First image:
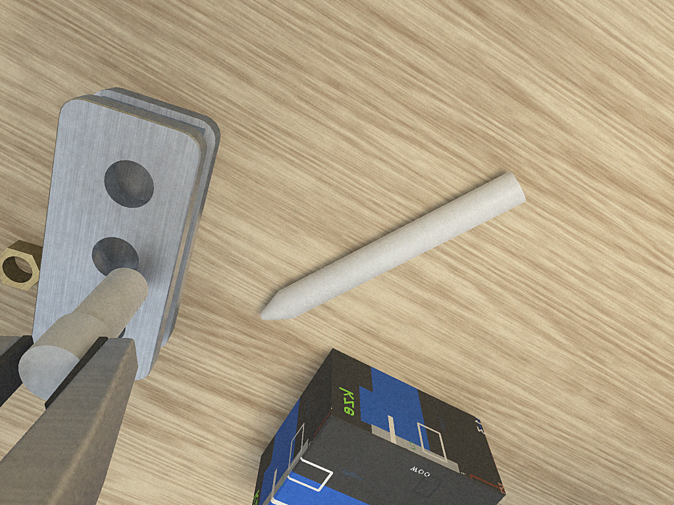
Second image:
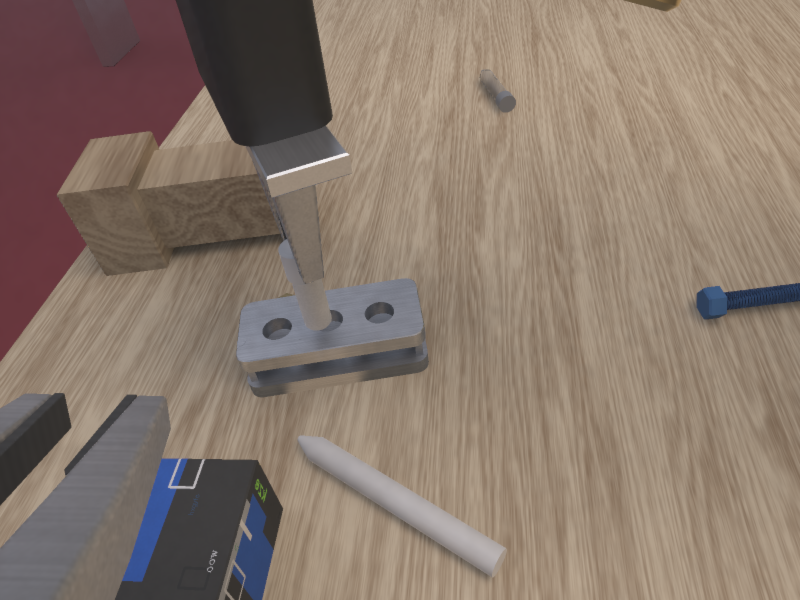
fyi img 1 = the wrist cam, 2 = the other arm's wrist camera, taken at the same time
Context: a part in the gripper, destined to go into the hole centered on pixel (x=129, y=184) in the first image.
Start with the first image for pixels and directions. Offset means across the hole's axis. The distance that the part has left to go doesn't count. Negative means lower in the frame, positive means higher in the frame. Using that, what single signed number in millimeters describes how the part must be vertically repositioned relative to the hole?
+25.1 mm
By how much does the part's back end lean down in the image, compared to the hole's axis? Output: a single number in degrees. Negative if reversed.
0
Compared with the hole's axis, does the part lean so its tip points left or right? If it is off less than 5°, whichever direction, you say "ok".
ok
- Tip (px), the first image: (128,285)
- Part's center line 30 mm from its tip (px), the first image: (74,349)
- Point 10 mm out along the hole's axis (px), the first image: (113,196)
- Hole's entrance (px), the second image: (379,312)
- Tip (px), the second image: (318,321)
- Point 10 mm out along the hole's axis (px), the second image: (376,295)
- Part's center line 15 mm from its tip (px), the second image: (310,294)
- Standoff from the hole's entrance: 6.7 mm
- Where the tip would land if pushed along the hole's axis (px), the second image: (322,332)
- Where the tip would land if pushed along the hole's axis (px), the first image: (137,274)
